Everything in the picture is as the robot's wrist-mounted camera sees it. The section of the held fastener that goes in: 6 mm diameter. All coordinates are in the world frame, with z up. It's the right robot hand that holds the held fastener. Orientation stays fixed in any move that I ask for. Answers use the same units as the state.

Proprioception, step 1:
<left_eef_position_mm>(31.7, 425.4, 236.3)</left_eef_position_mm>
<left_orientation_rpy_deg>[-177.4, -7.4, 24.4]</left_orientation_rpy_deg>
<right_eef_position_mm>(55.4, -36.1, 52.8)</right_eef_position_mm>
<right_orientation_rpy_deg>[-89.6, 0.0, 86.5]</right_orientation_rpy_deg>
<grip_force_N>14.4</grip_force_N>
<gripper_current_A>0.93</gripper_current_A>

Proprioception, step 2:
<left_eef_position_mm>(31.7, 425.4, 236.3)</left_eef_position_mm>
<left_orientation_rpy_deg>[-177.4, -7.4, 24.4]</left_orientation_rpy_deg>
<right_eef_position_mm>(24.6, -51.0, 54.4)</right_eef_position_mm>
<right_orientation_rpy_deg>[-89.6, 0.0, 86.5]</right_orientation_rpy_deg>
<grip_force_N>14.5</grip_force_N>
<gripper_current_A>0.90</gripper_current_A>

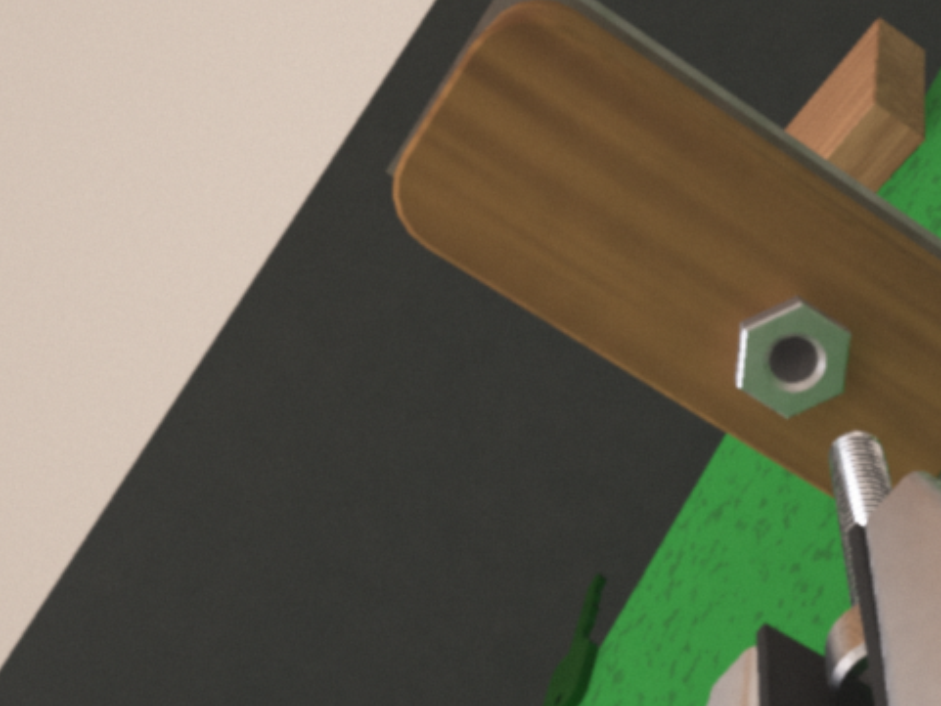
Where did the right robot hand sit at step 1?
(55.4, -36.1, 52.8)
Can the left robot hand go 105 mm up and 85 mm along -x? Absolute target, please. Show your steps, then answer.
Now at (31.7, 425.4, 236.3)
Move by (-85.0, 0.0, 105.0)
x: 31.7 - 85.0 = -53.3
y: 425.4 + 0.0 = 425.4
z: 236.3 + 105.0 = 341.3
Final answer: (-53.3, 425.4, 341.3)
